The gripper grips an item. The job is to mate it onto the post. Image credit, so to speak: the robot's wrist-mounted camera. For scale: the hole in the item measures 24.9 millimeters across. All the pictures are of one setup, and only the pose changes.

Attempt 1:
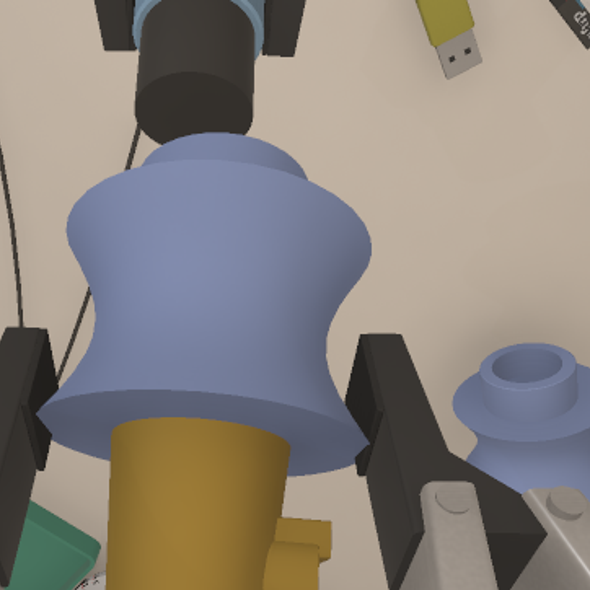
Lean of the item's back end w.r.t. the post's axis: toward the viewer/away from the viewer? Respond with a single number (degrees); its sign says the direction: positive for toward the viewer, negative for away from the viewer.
1
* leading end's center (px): [223, 189]
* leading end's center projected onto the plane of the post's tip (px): [226, 117]

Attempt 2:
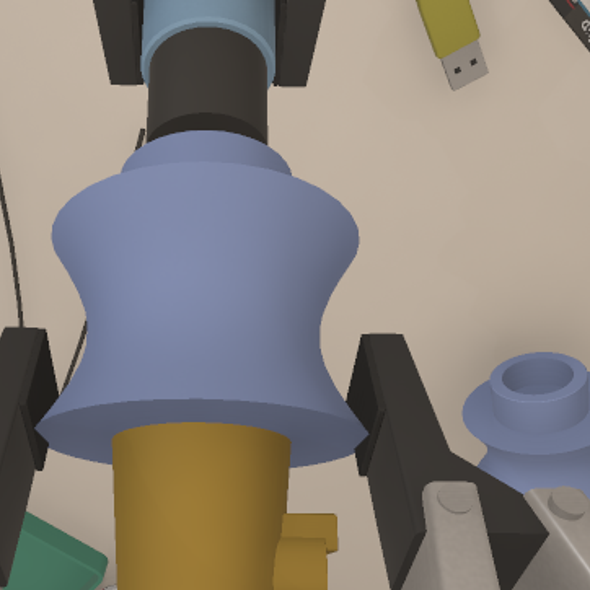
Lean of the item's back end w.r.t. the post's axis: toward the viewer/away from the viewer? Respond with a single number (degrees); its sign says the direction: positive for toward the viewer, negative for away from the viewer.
0
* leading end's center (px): [206, 185]
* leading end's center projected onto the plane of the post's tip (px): [206, 153]

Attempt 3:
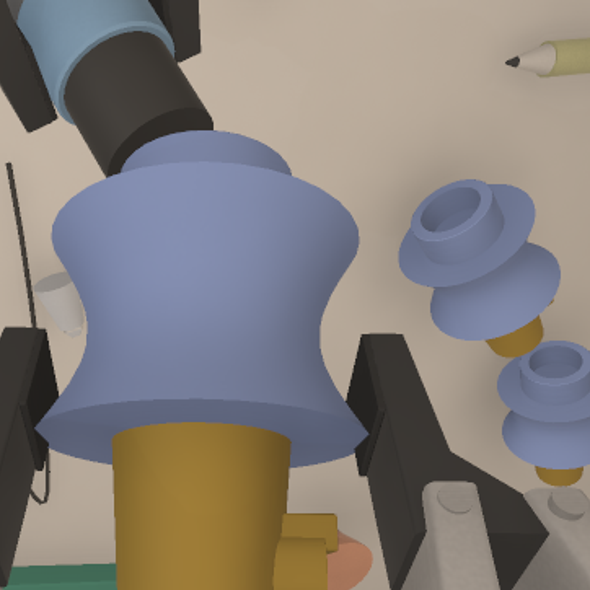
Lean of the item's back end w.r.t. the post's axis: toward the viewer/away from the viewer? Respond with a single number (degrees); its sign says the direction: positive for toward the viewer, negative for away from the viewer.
12
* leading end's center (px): [206, 185]
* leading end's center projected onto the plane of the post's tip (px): [177, 138]

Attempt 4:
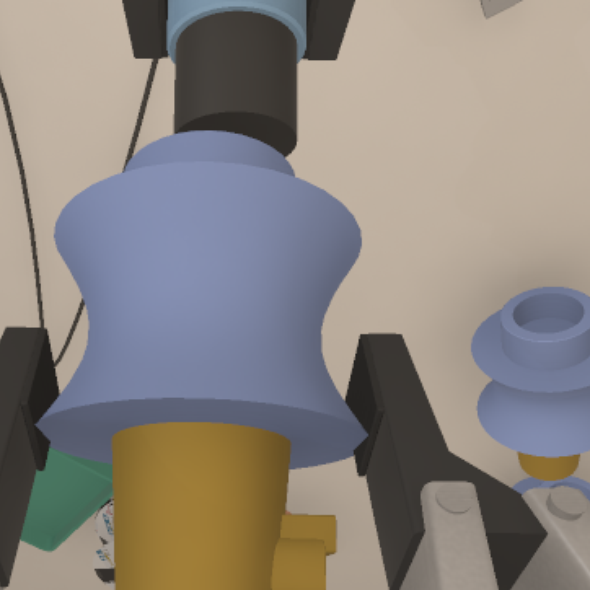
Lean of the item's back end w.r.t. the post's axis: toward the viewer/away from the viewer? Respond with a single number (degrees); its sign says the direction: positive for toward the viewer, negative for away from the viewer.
10
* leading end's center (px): [209, 185]
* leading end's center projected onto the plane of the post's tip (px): [210, 143]

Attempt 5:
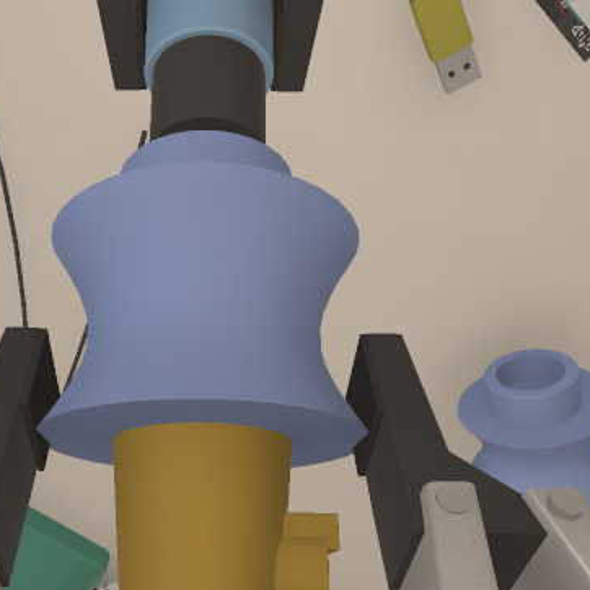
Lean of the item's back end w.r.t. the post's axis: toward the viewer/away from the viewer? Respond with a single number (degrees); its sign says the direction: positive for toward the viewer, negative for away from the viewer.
0
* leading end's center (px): [205, 185]
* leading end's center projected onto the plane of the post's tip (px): [206, 140]

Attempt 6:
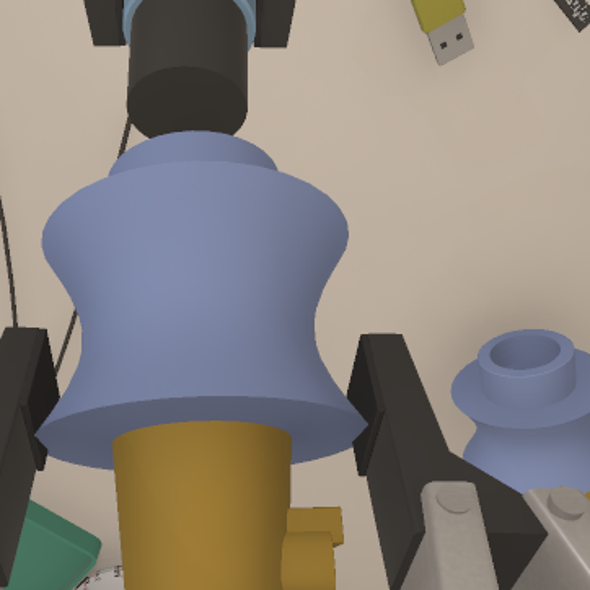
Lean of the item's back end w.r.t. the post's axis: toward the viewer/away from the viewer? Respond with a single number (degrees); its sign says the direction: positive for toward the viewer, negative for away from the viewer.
1
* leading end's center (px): [193, 186]
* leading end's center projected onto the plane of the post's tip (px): [195, 115]

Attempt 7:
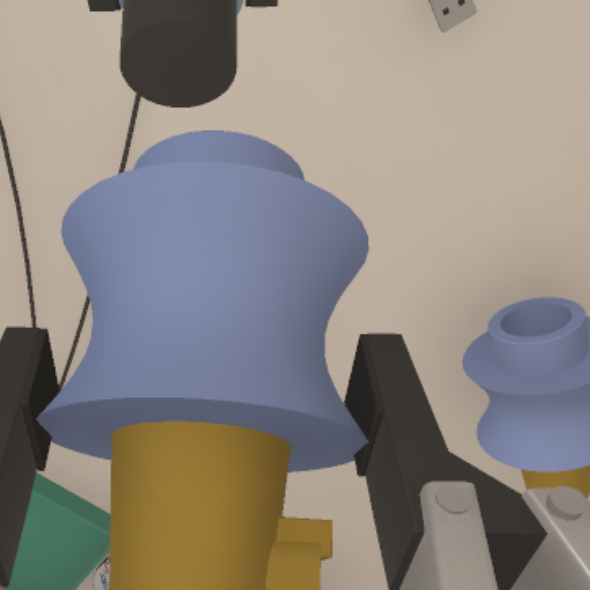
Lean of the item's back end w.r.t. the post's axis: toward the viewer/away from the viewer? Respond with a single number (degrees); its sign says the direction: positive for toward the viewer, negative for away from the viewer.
0
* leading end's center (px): [218, 185]
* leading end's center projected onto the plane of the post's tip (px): [219, 68]

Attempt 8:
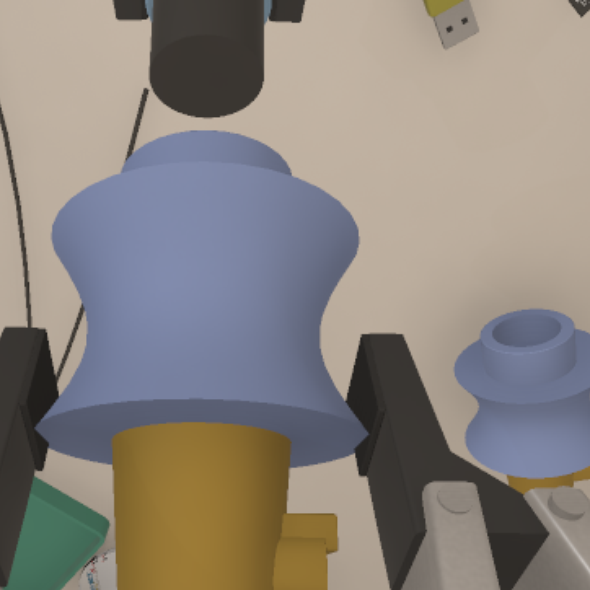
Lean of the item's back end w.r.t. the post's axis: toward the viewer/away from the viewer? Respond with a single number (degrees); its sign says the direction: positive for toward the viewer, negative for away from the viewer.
0
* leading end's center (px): [206, 185]
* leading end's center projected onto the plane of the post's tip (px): [209, 68]
